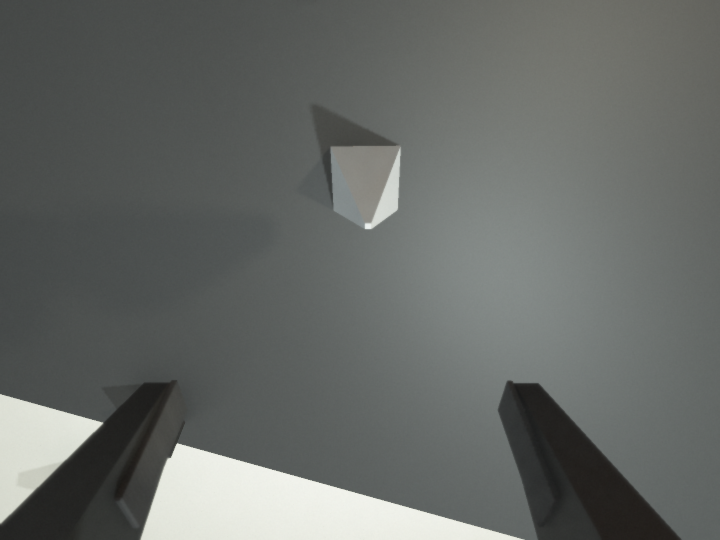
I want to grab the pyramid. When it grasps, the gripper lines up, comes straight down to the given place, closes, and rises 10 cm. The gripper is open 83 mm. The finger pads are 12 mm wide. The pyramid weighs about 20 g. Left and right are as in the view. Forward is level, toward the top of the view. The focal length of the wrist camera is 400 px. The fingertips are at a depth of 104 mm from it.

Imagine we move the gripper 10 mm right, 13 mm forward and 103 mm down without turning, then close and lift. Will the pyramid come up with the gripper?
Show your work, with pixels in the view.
Open fingertips: (278, 190) and (460, 192)
Their height above the table: 25 mm
Way in: clear.
The fingers overlap it by 26 mm from their tips.
Width at the pads: 18 mm
Once gripped, the pads press on it about 15° from head-on.
Weight: about 20 g
Center of mass: (366, 190), 4 mm horizontally from the middle of where it's gripped
The pads can hold that.
Answer: Yes.

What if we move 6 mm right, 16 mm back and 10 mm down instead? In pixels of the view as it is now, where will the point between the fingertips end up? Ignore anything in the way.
(363, 403)

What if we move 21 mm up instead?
(340, 476)
